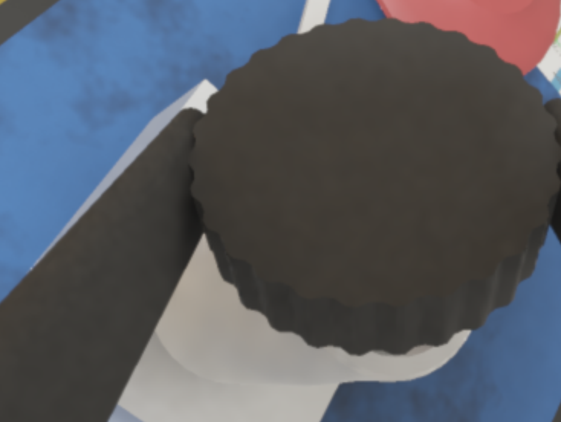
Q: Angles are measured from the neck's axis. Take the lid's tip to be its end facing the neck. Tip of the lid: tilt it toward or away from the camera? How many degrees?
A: Toward, 27°

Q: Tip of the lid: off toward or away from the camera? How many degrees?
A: Away, 27°

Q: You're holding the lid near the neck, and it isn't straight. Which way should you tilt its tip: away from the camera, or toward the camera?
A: toward

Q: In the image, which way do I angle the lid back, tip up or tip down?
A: Tip up

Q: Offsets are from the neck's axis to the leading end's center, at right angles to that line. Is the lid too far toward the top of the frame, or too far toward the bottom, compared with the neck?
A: Too far toward the top

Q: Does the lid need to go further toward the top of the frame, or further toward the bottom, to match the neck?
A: Further toward the bottom

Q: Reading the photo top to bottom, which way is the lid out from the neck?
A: Toward the top

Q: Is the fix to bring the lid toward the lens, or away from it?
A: Away from the lens, 20.4 mm.

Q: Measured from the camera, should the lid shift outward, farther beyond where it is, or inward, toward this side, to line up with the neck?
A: Outward
